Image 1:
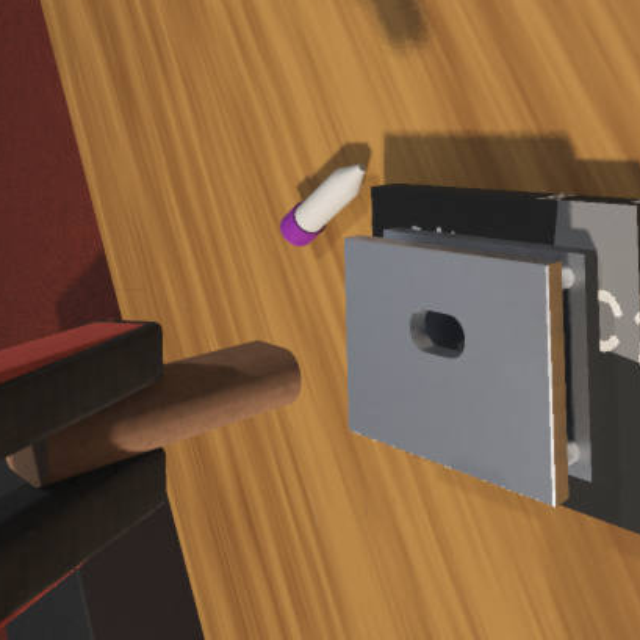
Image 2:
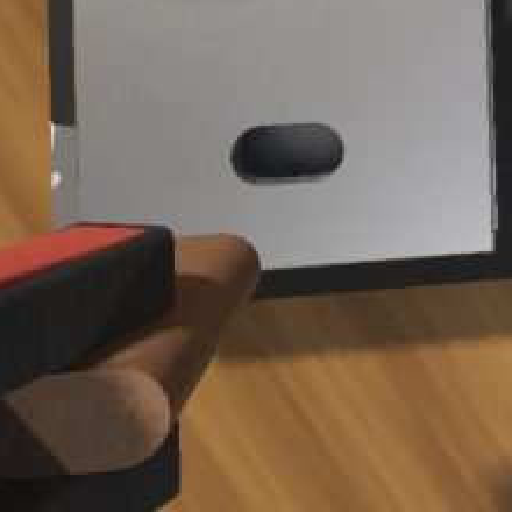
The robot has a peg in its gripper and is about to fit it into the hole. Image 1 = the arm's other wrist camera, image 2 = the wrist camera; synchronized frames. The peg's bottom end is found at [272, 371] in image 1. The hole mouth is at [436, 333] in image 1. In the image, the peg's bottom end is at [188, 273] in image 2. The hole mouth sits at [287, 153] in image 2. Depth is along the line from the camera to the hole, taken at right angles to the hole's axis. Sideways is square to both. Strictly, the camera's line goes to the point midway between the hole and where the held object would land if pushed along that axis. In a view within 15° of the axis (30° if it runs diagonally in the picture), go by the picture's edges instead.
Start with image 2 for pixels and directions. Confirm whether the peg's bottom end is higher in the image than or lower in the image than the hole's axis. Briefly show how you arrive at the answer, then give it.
Tip at [188, 273], hole at [287, 153]
Gap along the axis ≈ 45.2 mm
Pushed straight in, it lands at [266, 185]
Its miss has a component of 30.5 px toward the bottom of the picture
Scale that way ≈ 6.06 px/mm
Offset = 30.5 / 6.06 = 5.0 mm
Answer: lower
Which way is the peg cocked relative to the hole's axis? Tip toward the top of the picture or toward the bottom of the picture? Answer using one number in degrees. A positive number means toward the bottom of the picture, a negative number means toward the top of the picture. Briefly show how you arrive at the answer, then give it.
Tip at [188, 273]
30 mm back along its center line: [108, 375]
If it were straight, that would be at [104, 367]
The difference has a component of 7.6 px toward the bottom of the picture
At about 9.78 px/mm, that's 7.6 / 9.78 = 0.8 mm
Its tail end leans asin(0.8 / 30) = 2° that way, so its tip points toward the top of the picture
Answer: -2
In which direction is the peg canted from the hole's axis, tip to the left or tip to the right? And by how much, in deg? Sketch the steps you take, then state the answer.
Tip at [188, 273]
30 mm back along its center line: [108, 375]
If it were straight, that would be at [104, 367]
The difference has a component of 3.9 px to the right
At about 10.38 px/mm, that's 3.9 / 10.38 = 0.4 mm
Its tail end leans asin(0.4 / 30) = 1° that way, so its tip points to the left
Answer: left, 1°
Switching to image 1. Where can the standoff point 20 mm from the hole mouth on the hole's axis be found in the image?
[368, 357]
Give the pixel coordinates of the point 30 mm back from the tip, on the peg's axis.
[100, 421]
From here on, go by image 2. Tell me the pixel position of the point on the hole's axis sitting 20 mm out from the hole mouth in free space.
[260, 184]
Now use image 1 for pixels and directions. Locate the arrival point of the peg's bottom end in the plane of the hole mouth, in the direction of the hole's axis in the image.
[446, 314]
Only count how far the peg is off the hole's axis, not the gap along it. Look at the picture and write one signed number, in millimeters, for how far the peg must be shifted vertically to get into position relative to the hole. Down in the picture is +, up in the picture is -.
+3.3 mm
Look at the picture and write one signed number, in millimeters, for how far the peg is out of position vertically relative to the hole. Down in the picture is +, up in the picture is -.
-3.3 mm
